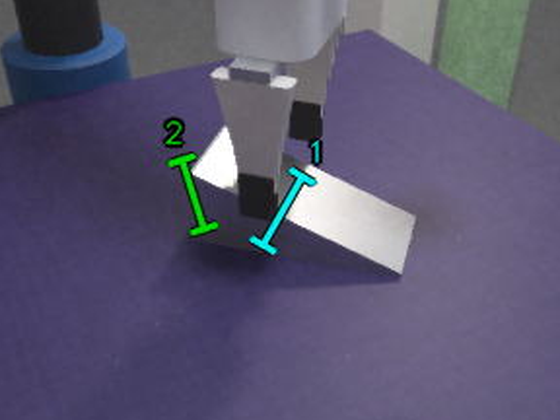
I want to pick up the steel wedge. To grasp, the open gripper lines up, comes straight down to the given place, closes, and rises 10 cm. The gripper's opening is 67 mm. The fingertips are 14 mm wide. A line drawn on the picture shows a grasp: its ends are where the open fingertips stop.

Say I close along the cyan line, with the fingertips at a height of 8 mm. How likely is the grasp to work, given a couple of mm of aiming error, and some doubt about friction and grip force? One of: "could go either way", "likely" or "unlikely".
likely
